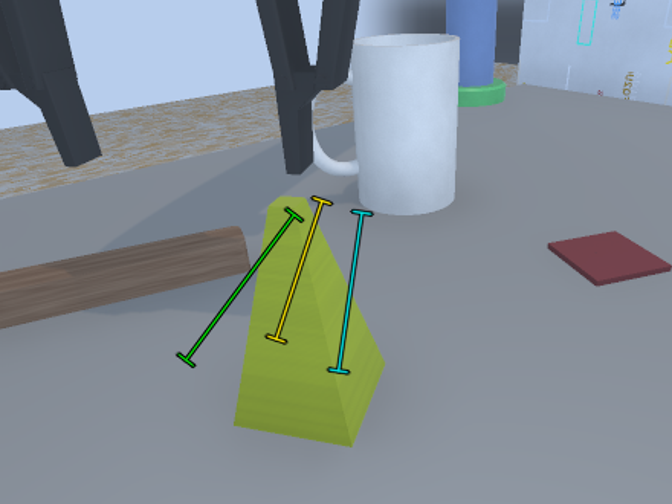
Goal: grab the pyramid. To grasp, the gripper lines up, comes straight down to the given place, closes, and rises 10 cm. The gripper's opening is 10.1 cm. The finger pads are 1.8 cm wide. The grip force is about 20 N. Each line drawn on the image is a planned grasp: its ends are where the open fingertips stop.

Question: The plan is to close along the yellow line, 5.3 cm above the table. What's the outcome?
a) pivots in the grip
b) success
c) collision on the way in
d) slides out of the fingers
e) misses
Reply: b
